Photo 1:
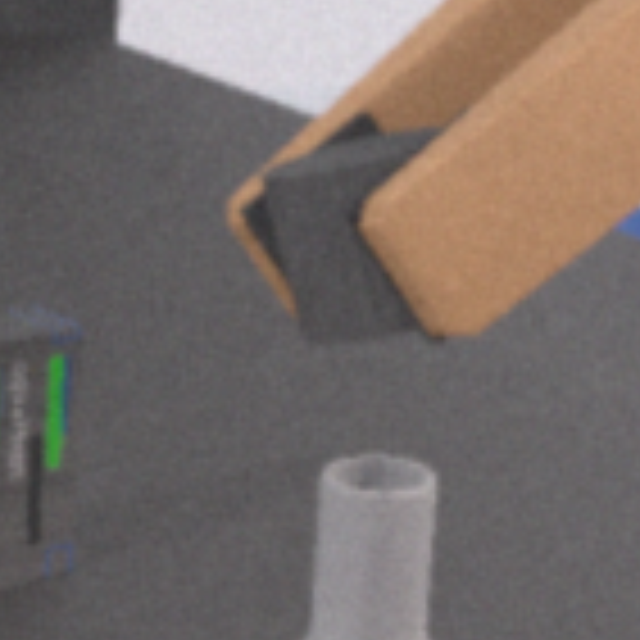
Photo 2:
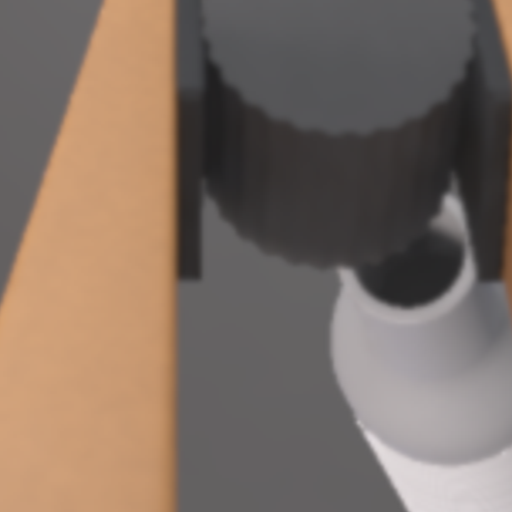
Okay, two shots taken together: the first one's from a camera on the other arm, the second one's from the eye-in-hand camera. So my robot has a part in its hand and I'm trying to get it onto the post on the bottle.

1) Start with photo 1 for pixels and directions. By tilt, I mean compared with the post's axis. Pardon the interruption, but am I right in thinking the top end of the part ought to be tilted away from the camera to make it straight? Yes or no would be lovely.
No

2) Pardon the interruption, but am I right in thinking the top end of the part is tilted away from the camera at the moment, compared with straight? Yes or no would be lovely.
Yes

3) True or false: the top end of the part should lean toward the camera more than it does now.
True

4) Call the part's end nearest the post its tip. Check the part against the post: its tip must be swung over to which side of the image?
Left

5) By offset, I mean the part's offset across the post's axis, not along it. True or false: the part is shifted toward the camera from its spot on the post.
True

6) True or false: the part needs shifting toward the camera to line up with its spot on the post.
False

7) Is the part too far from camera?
No

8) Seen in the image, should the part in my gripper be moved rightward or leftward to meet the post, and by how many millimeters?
Leftward, 1 mm

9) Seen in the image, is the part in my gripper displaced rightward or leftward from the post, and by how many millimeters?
Rightward, 1 mm

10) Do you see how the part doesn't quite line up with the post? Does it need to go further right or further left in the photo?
It needs to go further left.
